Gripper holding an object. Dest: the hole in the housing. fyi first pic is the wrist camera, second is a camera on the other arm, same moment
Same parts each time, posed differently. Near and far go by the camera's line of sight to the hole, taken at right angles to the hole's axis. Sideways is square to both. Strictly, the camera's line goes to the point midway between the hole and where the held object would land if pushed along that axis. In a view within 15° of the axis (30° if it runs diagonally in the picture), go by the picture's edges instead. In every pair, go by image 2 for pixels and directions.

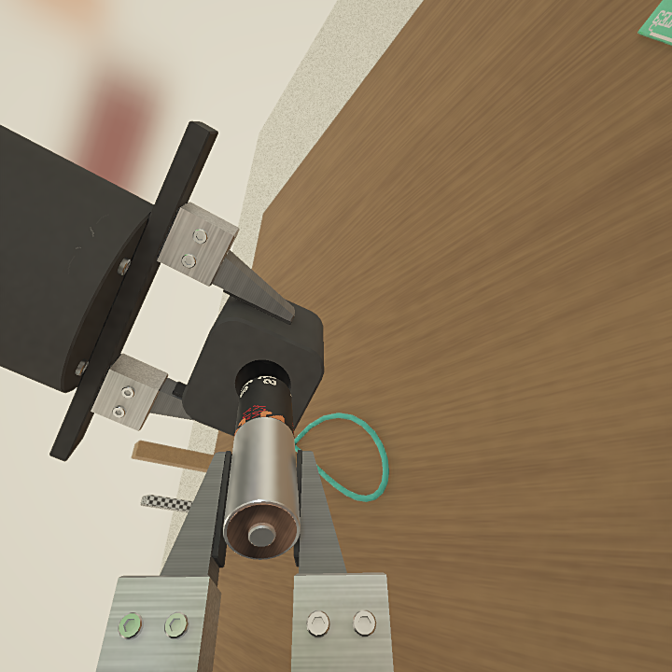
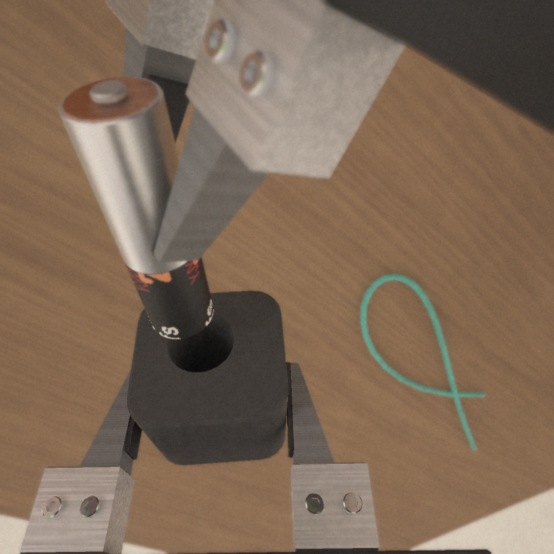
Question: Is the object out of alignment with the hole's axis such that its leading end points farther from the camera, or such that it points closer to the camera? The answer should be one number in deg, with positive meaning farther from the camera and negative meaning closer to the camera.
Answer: -4.9
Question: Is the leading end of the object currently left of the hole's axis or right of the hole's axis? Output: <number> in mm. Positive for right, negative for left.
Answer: -2
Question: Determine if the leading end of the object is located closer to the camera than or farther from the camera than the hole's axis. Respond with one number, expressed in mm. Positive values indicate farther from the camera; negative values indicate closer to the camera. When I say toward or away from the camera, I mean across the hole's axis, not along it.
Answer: 2
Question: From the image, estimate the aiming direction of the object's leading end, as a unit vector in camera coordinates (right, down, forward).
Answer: [0.04, 0.66, 0.75]

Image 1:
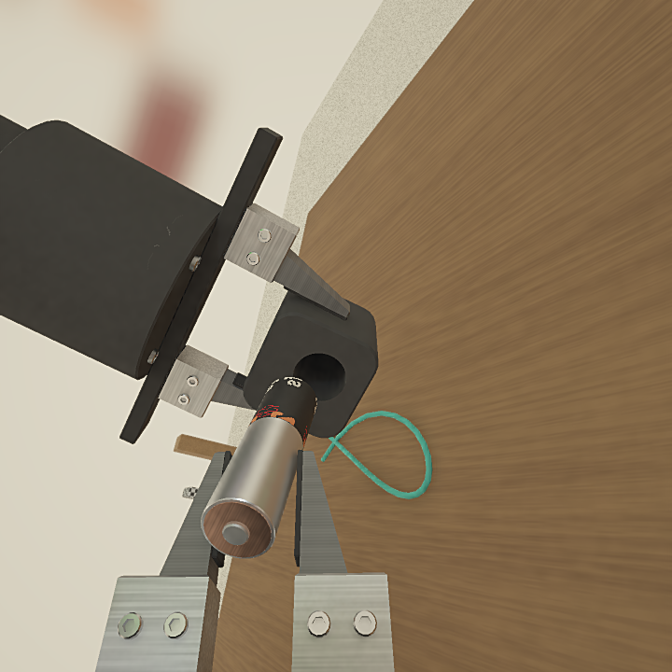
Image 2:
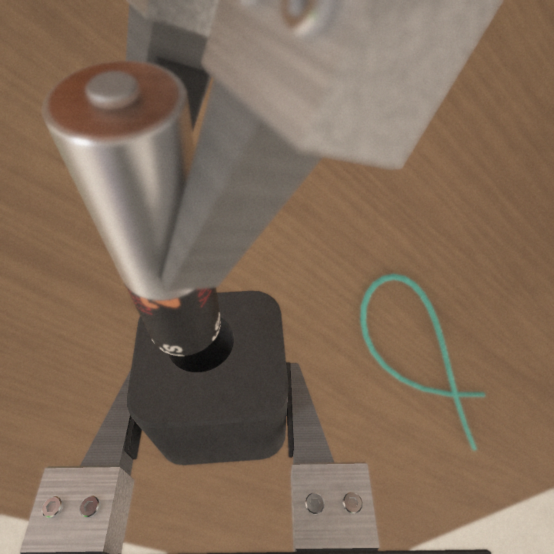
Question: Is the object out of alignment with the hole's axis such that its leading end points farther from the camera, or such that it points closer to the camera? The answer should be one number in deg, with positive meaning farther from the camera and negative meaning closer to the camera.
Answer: 4.2
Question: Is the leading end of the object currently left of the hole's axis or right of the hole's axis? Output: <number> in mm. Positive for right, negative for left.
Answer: -2
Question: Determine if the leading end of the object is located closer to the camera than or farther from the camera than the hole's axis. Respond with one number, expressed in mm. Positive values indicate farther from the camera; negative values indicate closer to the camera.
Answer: -6
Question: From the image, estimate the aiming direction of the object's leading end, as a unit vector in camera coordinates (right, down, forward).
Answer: [-0.03, 0.55, 0.83]
